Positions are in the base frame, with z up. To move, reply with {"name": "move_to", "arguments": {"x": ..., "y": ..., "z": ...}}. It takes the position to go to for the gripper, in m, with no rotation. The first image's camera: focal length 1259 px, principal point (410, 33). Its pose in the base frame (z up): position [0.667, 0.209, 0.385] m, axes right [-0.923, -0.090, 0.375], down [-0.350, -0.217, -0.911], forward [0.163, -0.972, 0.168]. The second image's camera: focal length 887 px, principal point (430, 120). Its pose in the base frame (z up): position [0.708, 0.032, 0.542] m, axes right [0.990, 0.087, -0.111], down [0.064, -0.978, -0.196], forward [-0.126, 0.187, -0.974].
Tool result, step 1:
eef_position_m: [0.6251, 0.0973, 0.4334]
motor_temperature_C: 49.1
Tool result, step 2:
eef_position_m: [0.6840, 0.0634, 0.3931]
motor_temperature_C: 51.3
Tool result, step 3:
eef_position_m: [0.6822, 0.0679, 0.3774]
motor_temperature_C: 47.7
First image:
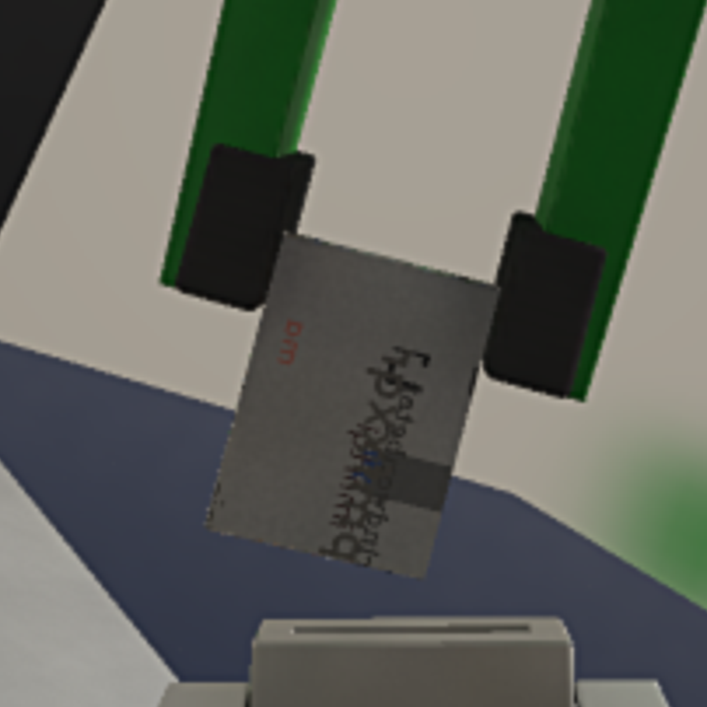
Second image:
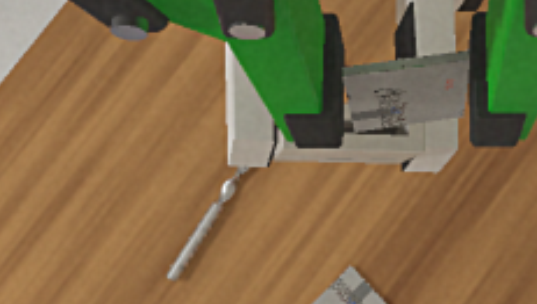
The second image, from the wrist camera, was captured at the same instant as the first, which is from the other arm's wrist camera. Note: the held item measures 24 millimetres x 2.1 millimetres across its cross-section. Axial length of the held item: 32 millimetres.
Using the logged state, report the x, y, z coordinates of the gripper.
[0.6822, 0.0679, 0.3774]

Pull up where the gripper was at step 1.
[0.6251, 0.0973, 0.4334]
